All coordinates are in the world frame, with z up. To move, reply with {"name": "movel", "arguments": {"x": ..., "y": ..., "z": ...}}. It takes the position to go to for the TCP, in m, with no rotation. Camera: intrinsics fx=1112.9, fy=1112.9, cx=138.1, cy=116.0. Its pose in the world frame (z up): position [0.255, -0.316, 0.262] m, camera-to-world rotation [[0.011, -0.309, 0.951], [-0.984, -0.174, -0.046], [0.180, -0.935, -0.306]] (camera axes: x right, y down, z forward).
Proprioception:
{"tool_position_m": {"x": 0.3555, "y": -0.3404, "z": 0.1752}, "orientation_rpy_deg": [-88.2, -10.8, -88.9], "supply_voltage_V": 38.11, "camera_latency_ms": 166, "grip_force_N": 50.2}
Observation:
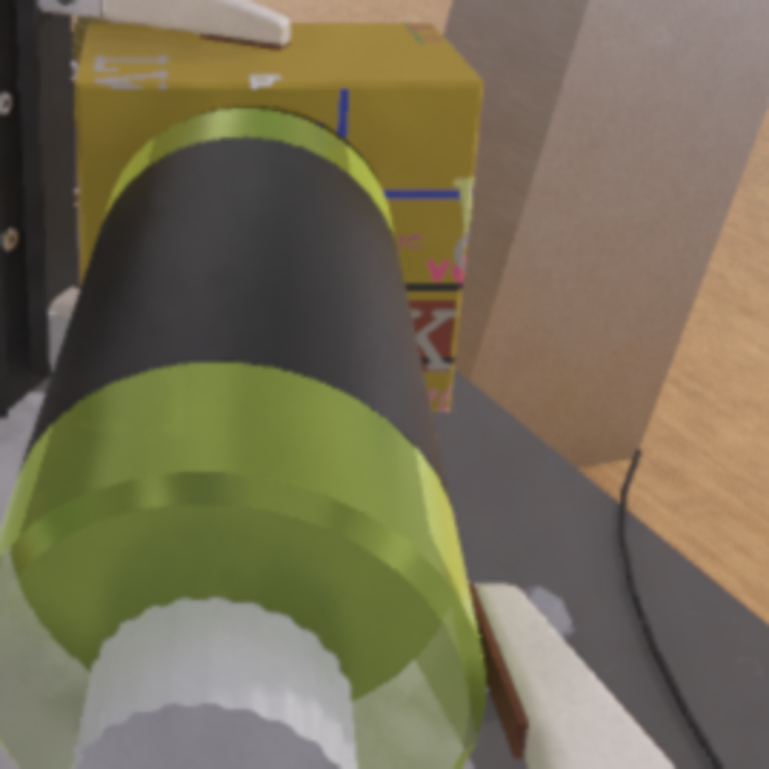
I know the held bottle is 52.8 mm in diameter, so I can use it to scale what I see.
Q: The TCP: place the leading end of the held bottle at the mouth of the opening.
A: {"name": "movel", "arguments": {"x": 0.3631, "y": -0.3418, "z": 0.1718}}
